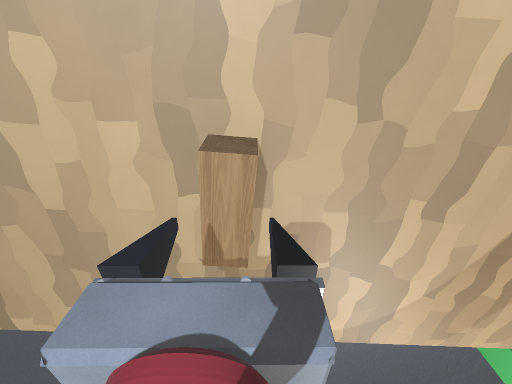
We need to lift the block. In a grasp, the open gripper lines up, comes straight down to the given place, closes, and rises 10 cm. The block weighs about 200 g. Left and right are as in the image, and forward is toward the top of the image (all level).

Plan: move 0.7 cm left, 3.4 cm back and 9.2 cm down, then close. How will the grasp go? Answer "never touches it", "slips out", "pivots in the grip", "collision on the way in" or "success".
success

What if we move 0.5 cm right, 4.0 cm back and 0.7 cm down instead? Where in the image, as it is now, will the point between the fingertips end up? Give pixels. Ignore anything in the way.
(234, 258)

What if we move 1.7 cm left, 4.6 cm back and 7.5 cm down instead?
(218, 214)
